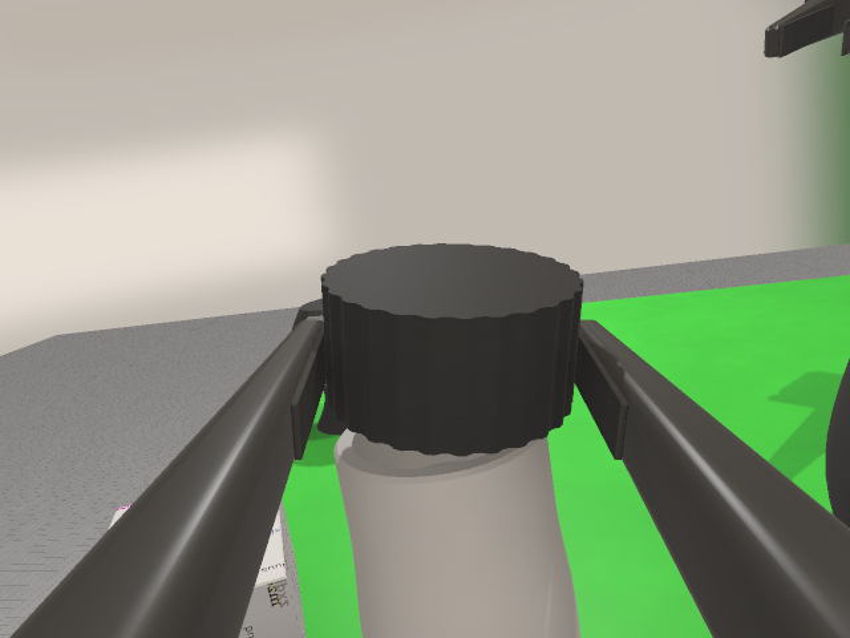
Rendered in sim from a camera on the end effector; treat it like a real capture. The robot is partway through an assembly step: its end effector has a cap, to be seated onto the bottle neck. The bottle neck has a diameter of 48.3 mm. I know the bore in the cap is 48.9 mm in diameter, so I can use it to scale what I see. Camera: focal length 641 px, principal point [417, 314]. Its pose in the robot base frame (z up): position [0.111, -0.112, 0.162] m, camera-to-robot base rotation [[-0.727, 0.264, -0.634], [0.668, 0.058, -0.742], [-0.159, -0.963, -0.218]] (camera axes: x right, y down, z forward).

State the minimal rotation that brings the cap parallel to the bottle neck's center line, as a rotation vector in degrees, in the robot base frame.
[11, 2, 0]

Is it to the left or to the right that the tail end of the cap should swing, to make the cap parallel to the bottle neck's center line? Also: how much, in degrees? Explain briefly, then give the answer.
Leading end at [448, 390]
20 mm back along its center line: [450, 306]
If it were straight, that would be at [435, 304]
The difference has a component of 14.3 px to the right
At about 4.6 px/mm, that's 14.3 / 4.6 = 3.1 mm
Its tail end leans asin(3.1 / 20) = 9° that way, so its leading end points to the left
Answer: left, 9 degrees

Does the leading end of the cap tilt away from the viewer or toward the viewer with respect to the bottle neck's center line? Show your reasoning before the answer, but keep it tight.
Leading end at [448, 390]
20 mm back along its center line: [450, 306]
If it were straight, that would be at [435, 304]
The difference has a component of 2.5 px toward the viewer
At about 0.98 px/mm, that's 2.5 / 0.98 = 2.6 mm
Its tail end leans asin(2.6 / 20) = 7° that way, so its leading end points away from the viewer
Answer: away

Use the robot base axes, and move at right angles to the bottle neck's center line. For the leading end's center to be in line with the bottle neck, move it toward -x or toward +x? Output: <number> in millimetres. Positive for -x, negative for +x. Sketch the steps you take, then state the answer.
Move to the right ≈ -3.8 mm, along [-0.75, 0.66, 0.00]
Move away from the viewer ≈ -0.9 mm, along [-0.66, -0.75, 0.00]
x: -3.8 × -0.75 + -0.9 × -0.66 = 3.4 mm
Answer: -3.4

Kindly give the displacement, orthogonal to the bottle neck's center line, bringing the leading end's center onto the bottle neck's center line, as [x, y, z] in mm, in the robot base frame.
[3.5, -1.8, 0.0]
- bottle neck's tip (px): [437, 427]
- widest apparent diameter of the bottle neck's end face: 205 px
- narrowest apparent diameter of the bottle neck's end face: 81 px
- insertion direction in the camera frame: [0.16, 0.96, 0.22]
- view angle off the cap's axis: 63 degrees
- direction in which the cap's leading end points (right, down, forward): [0.00, 0.94, 0.34]
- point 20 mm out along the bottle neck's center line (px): [424, 343]
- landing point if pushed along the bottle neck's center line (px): [454, 423]
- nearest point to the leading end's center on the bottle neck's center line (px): [432, 394]
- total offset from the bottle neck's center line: 3.9 mm
